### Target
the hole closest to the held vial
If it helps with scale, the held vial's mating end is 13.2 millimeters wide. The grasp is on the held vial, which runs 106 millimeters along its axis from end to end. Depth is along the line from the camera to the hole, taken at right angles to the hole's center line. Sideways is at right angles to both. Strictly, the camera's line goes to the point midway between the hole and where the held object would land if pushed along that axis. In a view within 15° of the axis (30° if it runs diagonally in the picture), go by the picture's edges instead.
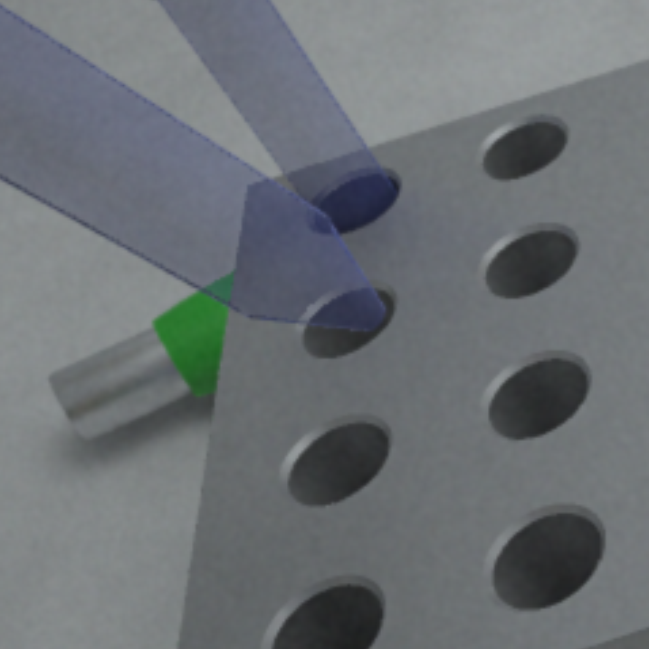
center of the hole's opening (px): (544, 556)
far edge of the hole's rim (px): (520, 523)
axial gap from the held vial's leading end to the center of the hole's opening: 44 mm
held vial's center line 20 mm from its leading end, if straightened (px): (277, 186)
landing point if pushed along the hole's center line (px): (537, 539)
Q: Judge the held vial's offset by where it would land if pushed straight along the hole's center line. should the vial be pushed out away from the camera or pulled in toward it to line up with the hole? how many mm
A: pulled in toward the camera, 3 mm
